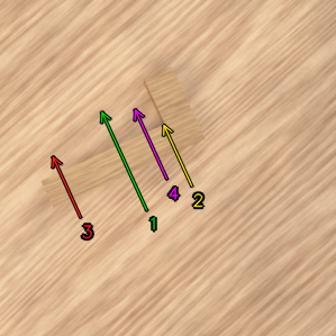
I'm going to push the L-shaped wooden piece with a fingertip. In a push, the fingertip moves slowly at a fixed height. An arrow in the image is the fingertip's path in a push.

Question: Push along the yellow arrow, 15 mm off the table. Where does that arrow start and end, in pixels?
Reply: From (191, 186) to (164, 125)

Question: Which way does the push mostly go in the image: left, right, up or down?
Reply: up

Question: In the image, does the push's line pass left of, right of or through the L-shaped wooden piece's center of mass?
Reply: Right of it

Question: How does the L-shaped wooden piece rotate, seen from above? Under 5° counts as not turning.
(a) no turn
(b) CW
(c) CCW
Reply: c
